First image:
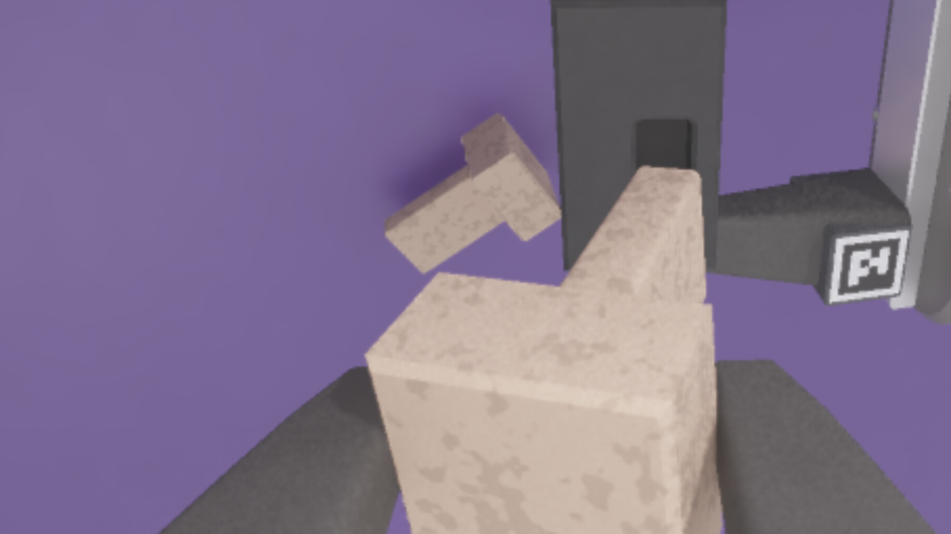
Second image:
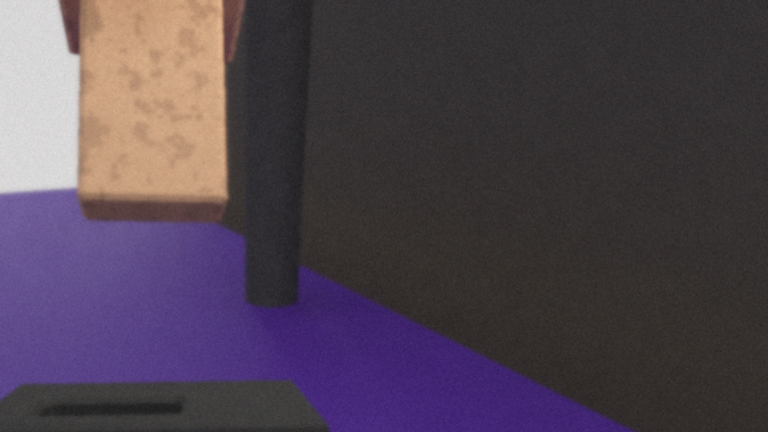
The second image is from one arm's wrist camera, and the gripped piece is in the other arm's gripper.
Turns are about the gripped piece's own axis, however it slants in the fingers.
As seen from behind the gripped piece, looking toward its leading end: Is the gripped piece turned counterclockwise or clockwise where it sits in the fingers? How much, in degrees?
counterclockwise, 4°
